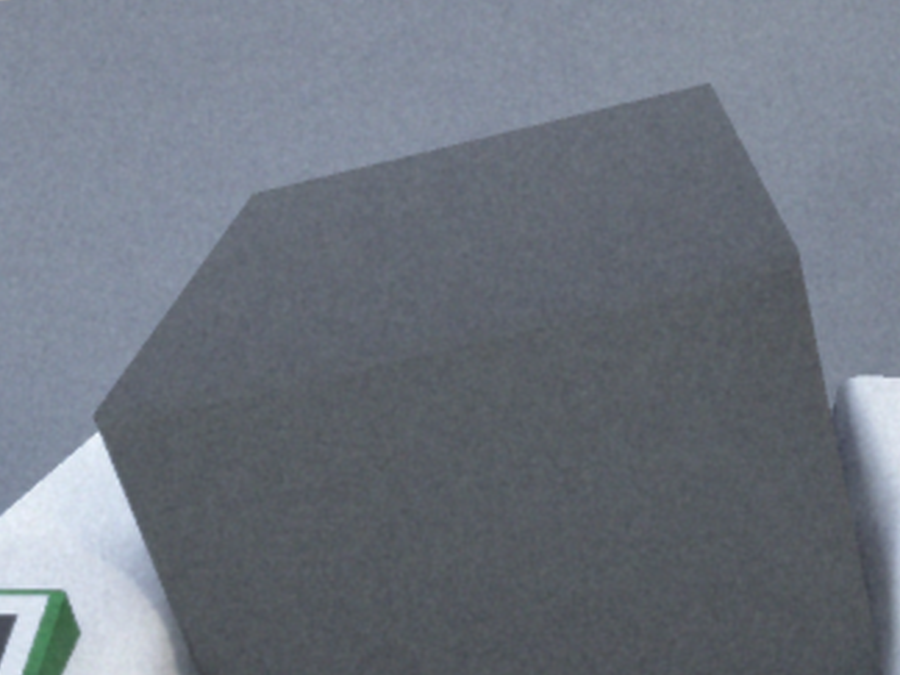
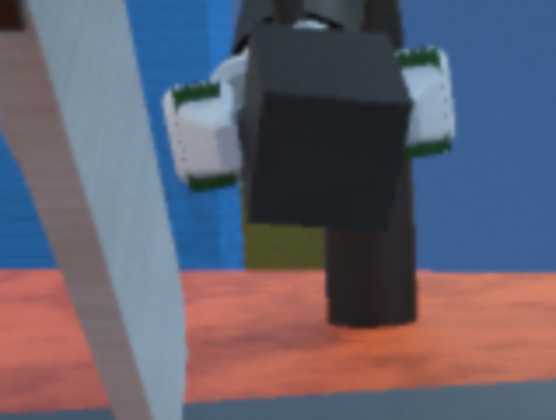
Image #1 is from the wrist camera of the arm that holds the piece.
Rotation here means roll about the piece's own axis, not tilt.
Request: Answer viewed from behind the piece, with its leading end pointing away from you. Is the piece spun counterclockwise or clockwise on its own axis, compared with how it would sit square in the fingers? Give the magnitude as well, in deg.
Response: counterclockwise, 15°
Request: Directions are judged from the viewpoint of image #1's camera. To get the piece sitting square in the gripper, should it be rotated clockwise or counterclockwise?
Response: clockwise
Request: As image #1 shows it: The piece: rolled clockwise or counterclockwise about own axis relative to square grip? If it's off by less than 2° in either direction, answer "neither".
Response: counterclockwise
